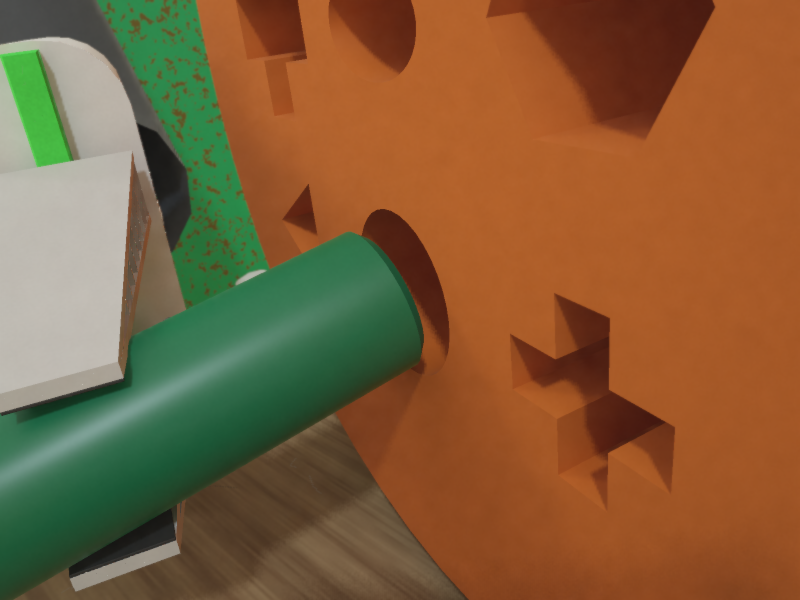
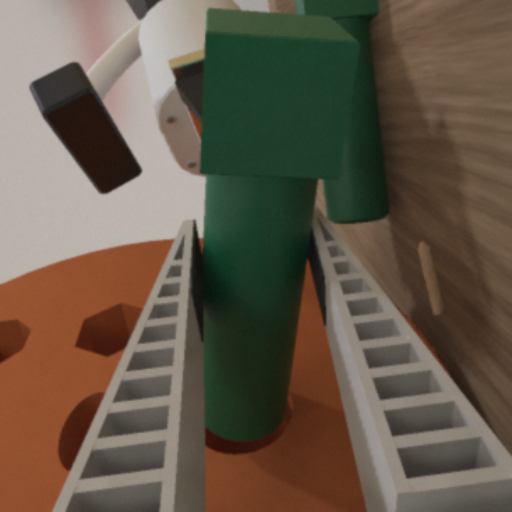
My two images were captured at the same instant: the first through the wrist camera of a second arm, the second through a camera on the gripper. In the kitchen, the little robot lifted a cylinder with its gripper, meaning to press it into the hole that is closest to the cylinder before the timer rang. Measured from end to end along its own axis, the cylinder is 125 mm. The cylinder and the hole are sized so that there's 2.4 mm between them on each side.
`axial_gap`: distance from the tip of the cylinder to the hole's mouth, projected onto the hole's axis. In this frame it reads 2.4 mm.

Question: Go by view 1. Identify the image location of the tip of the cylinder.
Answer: (387, 295)

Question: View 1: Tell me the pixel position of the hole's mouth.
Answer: (401, 293)

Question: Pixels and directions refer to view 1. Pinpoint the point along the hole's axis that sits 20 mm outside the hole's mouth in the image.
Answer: (309, 324)

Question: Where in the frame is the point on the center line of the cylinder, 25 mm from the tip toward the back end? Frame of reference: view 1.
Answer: (275, 355)

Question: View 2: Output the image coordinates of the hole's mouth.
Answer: (241, 409)

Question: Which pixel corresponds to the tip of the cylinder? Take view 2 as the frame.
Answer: (241, 407)

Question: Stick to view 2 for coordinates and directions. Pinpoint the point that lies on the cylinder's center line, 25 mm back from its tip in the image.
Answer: (246, 348)

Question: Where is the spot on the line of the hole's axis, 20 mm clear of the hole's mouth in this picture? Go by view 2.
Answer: (234, 363)

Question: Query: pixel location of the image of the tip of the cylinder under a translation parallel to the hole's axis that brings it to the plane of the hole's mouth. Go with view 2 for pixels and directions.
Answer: (241, 412)

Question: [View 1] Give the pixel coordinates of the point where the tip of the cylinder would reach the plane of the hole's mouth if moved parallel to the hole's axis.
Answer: (397, 291)

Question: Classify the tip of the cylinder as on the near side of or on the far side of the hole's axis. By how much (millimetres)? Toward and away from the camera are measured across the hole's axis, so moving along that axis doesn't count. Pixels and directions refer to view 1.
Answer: 1 mm to the far side

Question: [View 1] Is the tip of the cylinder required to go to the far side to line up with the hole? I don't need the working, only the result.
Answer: No

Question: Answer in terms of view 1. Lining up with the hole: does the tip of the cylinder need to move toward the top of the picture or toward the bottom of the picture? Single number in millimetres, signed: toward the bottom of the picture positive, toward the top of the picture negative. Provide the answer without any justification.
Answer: 1

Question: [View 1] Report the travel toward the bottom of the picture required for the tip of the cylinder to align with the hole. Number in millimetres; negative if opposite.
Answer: 1

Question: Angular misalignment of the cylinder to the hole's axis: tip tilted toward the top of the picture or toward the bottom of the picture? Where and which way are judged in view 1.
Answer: Up

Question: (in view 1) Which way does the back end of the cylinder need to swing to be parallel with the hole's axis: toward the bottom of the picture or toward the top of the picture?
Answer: Up

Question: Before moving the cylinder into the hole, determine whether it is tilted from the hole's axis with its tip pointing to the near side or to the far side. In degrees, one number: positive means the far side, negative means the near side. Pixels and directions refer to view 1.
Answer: -5

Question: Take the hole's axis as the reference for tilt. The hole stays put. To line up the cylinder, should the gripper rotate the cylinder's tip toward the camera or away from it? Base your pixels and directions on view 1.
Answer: Rotate the tip 5° away from the camera.
